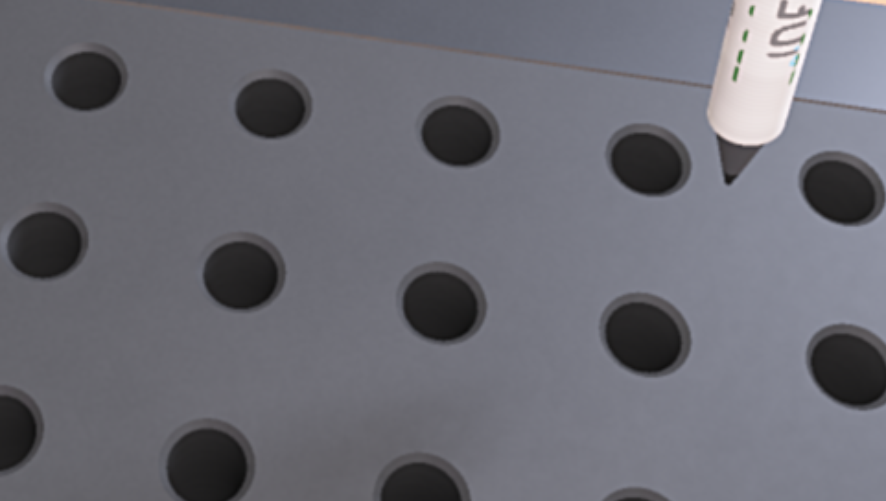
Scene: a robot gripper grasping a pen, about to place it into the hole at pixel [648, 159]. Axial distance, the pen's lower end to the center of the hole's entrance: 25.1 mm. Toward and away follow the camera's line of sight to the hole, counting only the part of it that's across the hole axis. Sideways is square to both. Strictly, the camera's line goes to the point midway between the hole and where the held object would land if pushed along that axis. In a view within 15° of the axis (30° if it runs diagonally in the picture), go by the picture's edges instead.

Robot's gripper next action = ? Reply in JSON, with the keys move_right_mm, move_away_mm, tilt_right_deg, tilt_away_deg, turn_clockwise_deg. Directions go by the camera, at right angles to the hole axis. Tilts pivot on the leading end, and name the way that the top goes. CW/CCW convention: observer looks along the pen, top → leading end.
{"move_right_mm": -8.6, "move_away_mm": 15.0, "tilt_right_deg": 10, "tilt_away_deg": -4, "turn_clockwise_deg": 0}
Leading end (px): (728, 182)
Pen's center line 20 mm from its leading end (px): (764, 46)
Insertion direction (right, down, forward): [-0.02, 0.51, 0.86]
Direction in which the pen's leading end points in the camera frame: [0.09, 0.64, 0.76]
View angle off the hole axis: 34°
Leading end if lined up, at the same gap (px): (709, 42)
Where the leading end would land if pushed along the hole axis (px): (661, 288)
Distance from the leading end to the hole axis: 17.3 mm
